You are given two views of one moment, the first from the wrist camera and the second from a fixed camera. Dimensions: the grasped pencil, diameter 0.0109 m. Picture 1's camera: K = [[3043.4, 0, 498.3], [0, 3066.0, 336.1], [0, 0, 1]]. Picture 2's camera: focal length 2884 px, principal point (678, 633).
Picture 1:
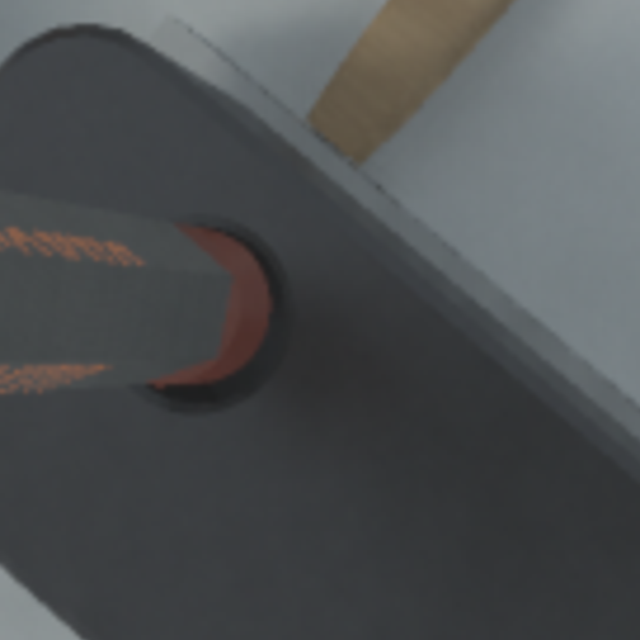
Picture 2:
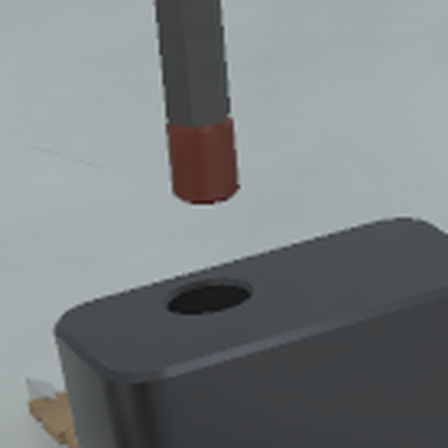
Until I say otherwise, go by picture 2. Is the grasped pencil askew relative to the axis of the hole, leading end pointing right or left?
left
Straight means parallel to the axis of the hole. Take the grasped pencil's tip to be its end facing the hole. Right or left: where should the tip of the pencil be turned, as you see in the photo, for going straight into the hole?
right
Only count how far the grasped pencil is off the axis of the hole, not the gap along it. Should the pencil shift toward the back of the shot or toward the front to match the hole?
Toward the front
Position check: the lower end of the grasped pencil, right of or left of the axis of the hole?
right
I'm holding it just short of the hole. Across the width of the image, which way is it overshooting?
To the right.
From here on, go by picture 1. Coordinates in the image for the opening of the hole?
(196, 314)
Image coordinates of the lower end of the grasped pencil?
(196, 305)
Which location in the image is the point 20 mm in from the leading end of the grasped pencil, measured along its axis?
(134, 302)
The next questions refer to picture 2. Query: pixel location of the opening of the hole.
(207, 296)
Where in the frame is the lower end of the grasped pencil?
(206, 195)
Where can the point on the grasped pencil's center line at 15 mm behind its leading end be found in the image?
(197, 106)
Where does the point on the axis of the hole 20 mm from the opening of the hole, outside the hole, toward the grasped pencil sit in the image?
(186, 181)
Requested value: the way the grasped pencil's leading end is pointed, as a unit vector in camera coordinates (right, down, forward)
[0.01, 0.88, 0.47]
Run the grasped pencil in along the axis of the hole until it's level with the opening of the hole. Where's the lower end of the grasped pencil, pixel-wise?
(222, 286)
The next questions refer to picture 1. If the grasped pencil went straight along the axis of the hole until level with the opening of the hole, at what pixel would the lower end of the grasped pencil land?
(248, 322)
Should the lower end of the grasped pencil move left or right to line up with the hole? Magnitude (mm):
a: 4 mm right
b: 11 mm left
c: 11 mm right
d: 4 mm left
d
